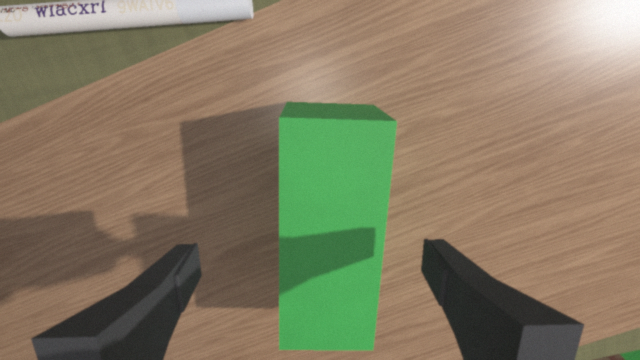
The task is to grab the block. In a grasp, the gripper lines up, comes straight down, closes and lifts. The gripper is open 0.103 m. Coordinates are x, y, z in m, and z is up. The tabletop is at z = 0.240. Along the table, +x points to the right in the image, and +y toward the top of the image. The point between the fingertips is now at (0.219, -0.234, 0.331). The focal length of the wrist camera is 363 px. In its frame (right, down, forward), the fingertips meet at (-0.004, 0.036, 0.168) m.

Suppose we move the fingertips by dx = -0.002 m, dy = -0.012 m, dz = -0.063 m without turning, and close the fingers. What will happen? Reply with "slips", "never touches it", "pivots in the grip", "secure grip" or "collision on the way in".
secure grip

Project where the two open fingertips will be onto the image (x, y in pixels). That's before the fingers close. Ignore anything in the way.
(227, 223) and (388, 220)
